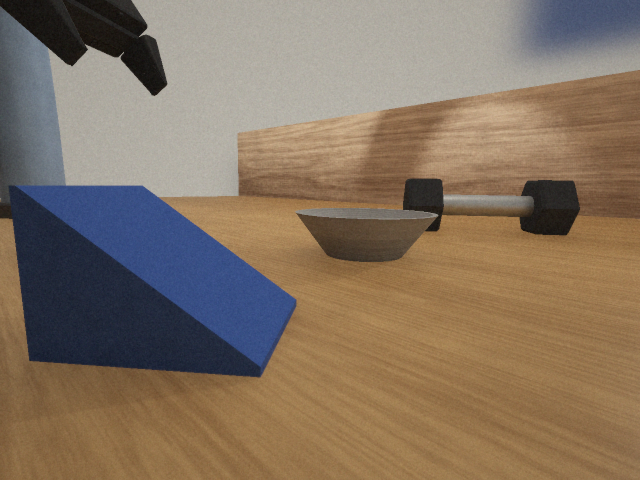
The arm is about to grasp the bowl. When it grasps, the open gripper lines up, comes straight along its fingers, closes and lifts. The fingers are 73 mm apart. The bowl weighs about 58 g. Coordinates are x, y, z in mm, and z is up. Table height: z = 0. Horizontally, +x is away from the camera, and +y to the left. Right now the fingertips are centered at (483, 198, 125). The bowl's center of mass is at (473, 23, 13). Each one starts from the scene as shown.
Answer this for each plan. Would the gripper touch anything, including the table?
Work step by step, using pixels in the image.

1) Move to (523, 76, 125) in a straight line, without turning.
Path of the gripper's tip: (124, 76) to (297, 92)
Height above the table: 125 mm to 125 mm
Nothing is in the way.
Answer: No.

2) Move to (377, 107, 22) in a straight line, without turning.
Path of the gripper's tip: (124, 76) to (210, 244)
Height above the table: 125 mm to 22 mm
After 135 mm, a finger hits the wedge at (138, 186).
Answer: Yes.

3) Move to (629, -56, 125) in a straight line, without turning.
Path of the gripper's tip: (124, 76) to (421, 118)
Height above the table: 125 mm to 125 mm
Nothing is in the way.
Answer: No.
